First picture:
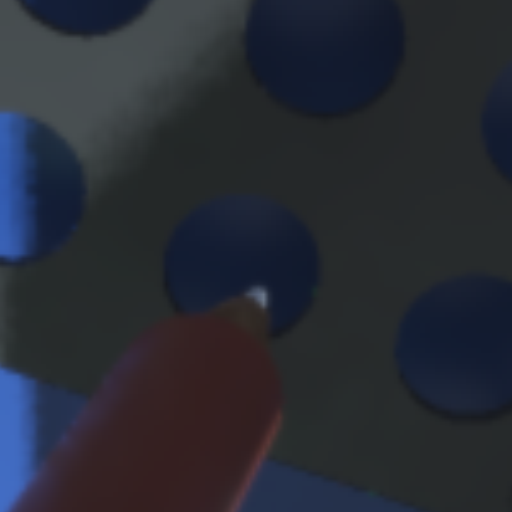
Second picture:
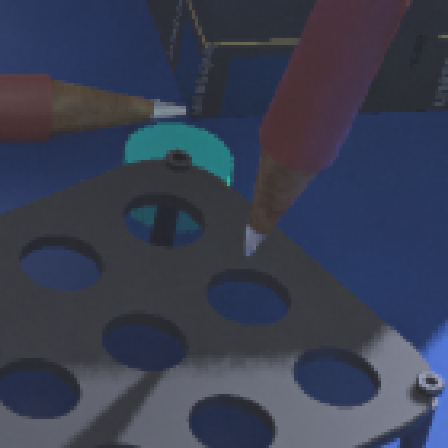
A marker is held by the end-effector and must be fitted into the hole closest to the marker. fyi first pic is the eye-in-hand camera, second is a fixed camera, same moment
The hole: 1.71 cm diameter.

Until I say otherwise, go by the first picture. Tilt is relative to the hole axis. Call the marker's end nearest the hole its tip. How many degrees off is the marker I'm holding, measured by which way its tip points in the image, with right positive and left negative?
9°
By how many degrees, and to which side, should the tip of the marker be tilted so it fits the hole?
9° to the left
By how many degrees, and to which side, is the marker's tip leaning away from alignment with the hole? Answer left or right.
9 degrees, right
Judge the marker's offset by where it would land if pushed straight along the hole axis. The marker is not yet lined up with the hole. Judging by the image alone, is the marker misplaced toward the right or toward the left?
Toward the right
